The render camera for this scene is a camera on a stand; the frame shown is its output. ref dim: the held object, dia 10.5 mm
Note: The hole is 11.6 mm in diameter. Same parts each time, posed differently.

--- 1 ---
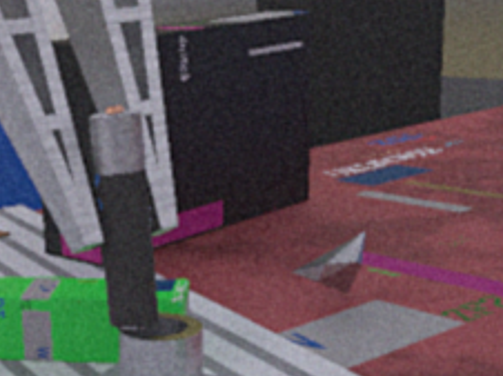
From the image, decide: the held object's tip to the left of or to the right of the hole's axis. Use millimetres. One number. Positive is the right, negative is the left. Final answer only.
-5.3
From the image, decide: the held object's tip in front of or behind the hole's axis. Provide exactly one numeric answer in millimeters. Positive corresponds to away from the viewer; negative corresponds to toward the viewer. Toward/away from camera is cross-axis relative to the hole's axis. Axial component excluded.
1.3
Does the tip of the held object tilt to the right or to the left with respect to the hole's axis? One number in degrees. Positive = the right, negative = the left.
3
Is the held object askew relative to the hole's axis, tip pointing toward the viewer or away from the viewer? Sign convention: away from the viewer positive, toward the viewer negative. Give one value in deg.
-4
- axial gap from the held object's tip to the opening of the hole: 0.5 mm

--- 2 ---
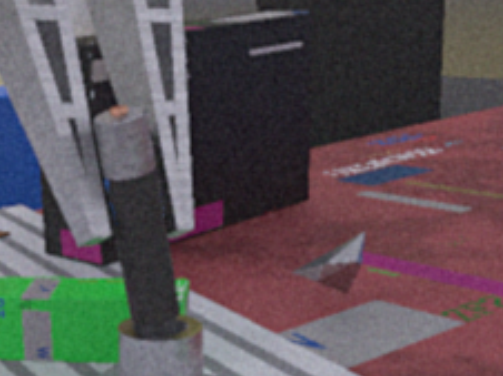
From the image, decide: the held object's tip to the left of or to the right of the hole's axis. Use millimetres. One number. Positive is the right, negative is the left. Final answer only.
-0.9
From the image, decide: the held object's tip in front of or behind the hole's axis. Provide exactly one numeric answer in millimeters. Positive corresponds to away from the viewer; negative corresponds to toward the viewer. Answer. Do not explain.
1.3
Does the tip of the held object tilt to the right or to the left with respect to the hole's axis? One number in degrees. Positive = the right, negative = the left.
7
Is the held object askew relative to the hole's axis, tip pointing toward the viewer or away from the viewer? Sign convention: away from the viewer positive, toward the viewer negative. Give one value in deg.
7
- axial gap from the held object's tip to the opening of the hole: 2.0 mm

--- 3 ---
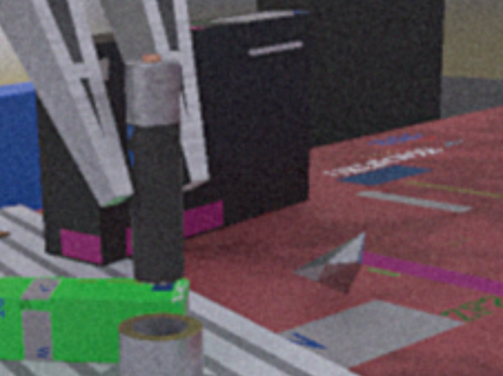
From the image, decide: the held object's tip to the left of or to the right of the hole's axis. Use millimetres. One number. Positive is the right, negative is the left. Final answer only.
0.0
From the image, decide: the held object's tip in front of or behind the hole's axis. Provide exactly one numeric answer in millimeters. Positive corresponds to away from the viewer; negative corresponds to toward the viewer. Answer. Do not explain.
0.0
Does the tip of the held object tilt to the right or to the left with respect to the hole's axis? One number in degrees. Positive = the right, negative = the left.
0
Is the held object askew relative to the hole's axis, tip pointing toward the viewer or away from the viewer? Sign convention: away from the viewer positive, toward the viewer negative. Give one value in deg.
0
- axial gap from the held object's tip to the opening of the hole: 10.6 mm

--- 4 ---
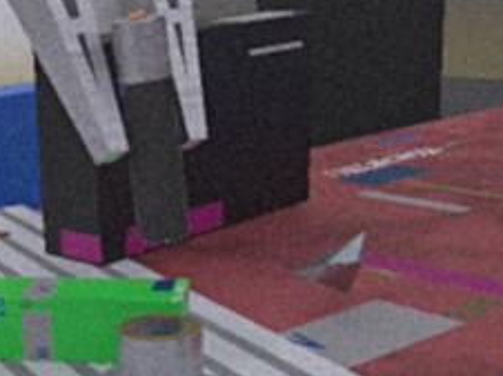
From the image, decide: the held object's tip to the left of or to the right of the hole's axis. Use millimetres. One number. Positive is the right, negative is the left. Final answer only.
1.5
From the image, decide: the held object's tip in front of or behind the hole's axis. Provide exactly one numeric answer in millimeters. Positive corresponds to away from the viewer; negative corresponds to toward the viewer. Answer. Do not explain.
1.0
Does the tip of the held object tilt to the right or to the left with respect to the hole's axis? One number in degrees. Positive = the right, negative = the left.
5
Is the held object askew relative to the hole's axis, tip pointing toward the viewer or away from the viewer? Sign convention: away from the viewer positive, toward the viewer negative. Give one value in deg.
1
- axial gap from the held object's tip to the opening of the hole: 19.3 mm

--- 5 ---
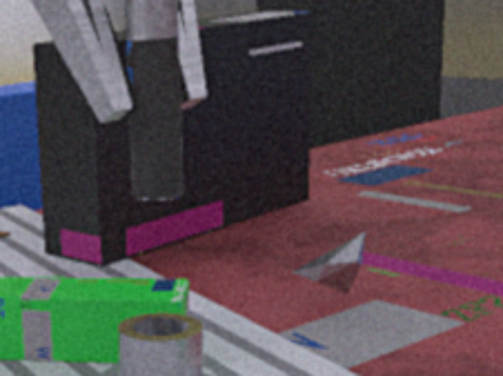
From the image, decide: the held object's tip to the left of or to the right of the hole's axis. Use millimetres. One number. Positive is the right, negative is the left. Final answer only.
0.3
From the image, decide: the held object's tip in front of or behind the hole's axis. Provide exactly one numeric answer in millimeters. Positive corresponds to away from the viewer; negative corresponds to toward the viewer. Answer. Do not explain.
7.6
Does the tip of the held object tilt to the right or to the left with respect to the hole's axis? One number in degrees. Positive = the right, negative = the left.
0
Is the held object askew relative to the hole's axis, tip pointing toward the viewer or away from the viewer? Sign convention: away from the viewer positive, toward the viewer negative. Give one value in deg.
0
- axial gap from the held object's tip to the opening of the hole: 26.3 mm

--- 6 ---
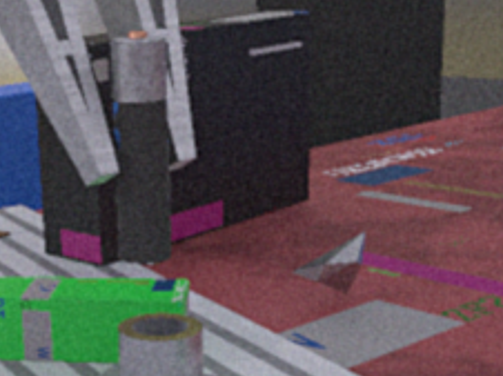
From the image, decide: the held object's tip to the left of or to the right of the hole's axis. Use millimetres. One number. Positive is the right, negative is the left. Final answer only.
-2.5
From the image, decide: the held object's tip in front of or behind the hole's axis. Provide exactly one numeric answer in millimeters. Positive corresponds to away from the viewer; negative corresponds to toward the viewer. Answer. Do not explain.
-1.8
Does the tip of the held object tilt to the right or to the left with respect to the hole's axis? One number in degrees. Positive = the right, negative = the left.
0
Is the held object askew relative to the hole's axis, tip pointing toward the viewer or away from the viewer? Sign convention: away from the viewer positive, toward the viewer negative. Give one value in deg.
0
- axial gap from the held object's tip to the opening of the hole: 15.4 mm

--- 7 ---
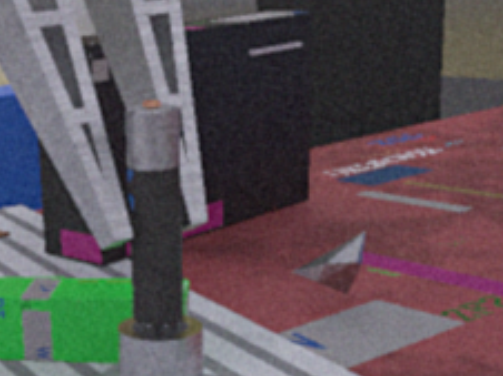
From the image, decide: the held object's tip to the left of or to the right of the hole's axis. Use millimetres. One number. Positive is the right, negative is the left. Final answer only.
-0.3
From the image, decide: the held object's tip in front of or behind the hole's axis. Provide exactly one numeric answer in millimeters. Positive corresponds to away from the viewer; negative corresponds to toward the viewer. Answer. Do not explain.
0.1
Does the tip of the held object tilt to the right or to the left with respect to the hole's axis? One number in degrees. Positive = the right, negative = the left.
0
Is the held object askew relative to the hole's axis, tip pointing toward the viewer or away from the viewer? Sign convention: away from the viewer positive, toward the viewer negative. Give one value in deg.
0
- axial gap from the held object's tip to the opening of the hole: 1.8 mm

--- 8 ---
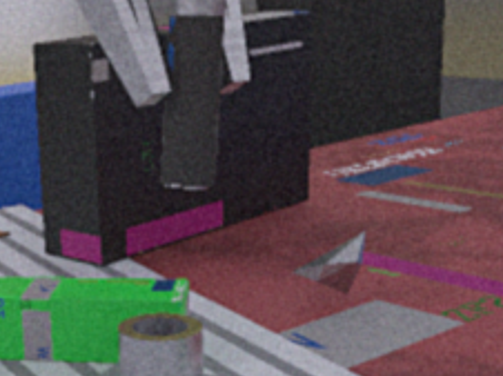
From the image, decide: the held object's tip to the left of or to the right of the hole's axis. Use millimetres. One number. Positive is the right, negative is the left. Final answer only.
6.1
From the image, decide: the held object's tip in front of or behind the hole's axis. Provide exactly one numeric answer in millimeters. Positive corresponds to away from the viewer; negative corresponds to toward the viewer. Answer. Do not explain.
-3.3
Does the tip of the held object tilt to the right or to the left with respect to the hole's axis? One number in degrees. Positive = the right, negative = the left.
-5
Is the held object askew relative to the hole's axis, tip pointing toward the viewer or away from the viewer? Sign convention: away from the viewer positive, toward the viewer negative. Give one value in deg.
-7
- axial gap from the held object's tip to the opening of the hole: 30.6 mm
